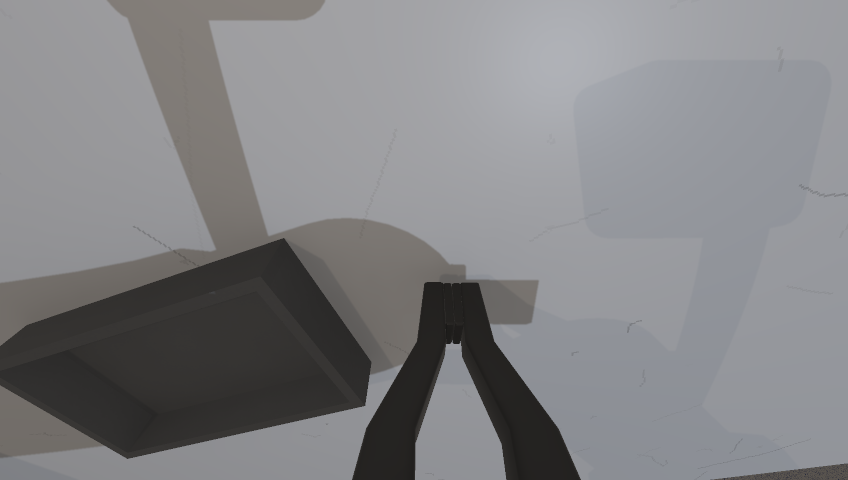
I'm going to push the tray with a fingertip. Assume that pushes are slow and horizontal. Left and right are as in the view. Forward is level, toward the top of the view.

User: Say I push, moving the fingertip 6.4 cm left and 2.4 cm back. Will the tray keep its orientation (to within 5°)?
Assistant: Yes.

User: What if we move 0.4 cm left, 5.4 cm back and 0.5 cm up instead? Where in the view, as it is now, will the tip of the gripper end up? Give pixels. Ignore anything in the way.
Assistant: (434, 404)
